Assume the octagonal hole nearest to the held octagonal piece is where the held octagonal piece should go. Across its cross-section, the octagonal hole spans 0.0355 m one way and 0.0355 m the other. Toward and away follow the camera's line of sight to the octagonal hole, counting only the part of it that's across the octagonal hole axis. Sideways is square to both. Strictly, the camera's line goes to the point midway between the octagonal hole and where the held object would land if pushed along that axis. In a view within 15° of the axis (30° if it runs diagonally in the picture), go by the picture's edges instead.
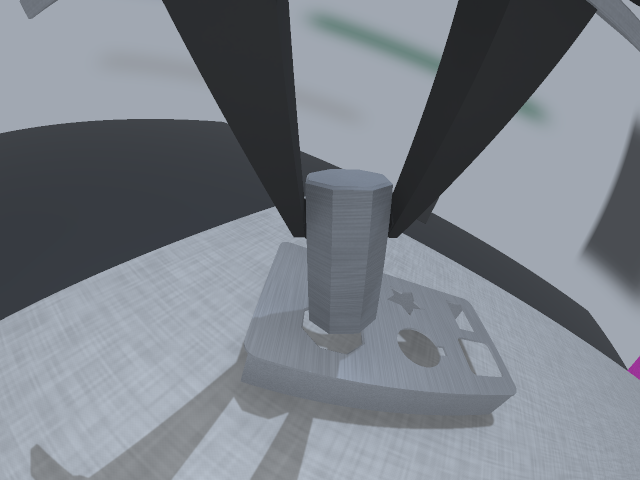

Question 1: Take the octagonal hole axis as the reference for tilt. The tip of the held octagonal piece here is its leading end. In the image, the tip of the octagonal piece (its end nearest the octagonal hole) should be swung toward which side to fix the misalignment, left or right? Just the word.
left
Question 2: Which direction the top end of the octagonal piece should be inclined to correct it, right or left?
It should be inclined to the right.
